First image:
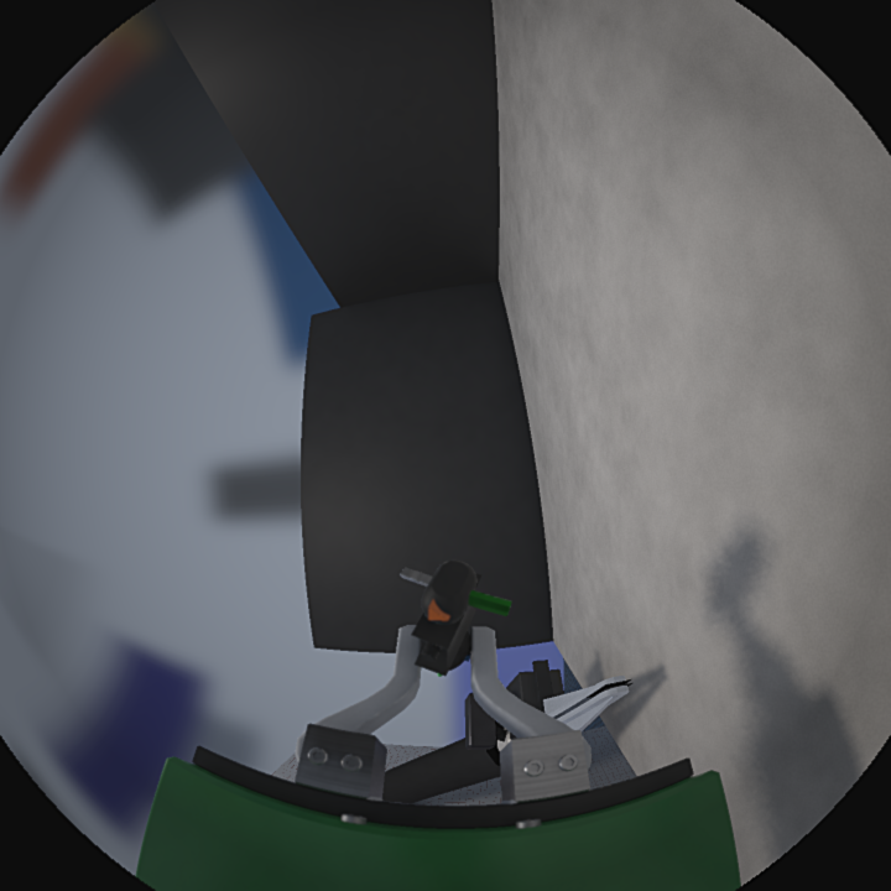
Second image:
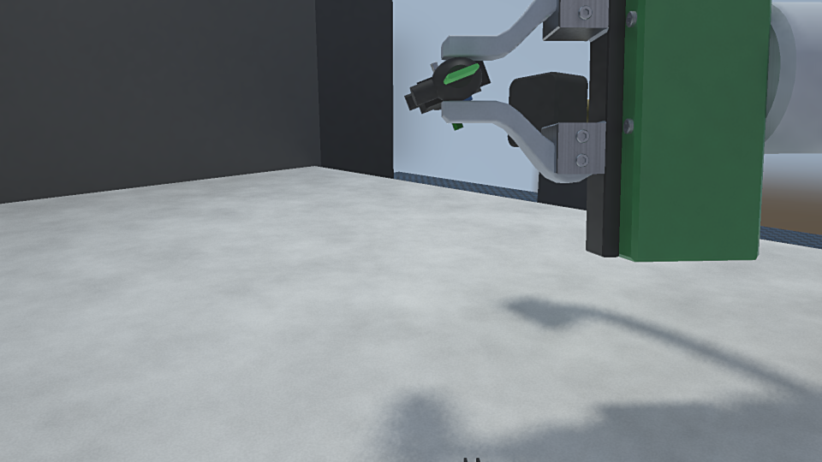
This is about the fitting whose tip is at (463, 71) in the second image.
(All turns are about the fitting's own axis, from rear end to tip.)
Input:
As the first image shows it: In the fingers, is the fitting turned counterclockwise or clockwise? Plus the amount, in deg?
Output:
21 deg clockwise
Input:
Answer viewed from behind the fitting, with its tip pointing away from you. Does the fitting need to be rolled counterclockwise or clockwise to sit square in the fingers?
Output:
counterclockwise
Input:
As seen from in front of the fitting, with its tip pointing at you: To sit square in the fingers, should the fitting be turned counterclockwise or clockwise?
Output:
clockwise
